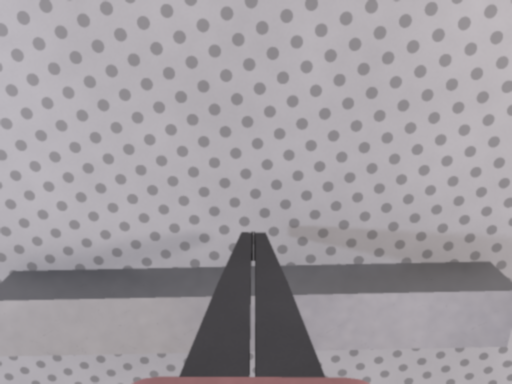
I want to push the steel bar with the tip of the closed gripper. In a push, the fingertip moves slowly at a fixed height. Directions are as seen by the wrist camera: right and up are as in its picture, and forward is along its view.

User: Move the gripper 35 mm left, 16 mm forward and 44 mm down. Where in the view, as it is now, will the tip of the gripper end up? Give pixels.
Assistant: (176, 329)

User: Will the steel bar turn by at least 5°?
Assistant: Yes

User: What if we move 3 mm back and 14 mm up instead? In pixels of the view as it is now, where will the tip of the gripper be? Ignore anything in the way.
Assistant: (253, 202)

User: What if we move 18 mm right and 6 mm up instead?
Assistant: (296, 223)

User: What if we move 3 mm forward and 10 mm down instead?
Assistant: (253, 258)

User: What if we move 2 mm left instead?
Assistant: (247, 236)

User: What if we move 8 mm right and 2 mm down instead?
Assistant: (271, 242)
